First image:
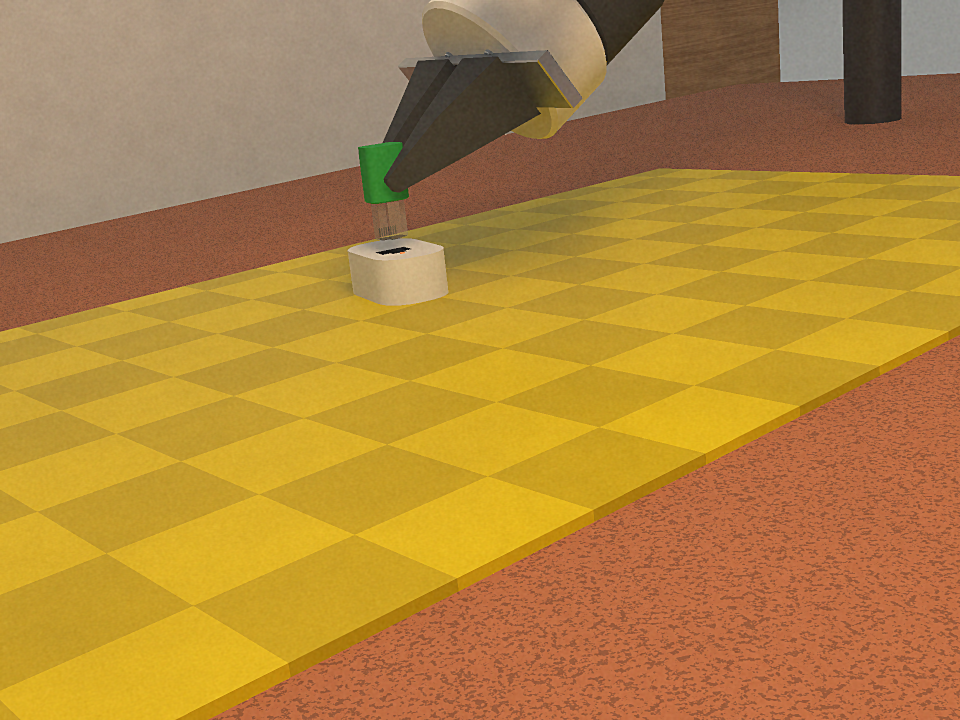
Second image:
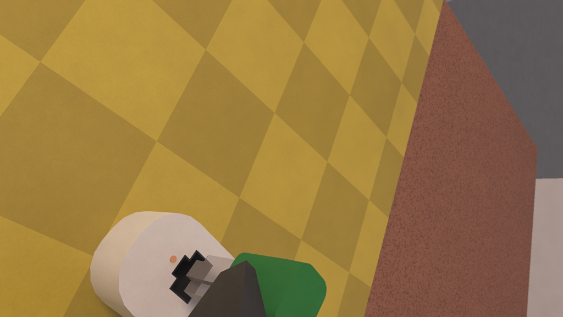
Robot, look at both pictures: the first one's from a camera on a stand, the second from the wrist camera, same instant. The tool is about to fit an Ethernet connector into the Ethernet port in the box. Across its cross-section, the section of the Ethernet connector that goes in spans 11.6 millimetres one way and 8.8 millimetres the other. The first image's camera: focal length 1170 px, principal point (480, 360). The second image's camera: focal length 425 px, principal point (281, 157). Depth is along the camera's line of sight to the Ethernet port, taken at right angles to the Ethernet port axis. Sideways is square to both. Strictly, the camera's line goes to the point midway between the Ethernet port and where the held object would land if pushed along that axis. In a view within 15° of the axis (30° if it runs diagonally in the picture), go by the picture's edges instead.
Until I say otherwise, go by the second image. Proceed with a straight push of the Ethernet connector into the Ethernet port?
Yes. It's lined up and straight, so push it straight in.
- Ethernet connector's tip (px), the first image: (391, 237)
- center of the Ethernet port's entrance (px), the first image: (393, 250)
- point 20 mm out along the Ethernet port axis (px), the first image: (387, 201)
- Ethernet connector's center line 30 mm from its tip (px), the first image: (382, 162)
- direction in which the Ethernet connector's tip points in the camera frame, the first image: [0.10, 0.96, 0.28]
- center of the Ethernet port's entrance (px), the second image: (192, 276)
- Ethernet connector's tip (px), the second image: (203, 279)
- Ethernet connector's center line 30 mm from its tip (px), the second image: (279, 298)
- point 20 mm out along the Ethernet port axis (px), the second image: (236, 287)
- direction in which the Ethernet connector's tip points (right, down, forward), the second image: [-0.71, 0.05, 0.70]
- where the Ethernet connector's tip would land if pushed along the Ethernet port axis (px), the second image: (192, 276)
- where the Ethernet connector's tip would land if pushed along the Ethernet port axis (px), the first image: (393, 250)
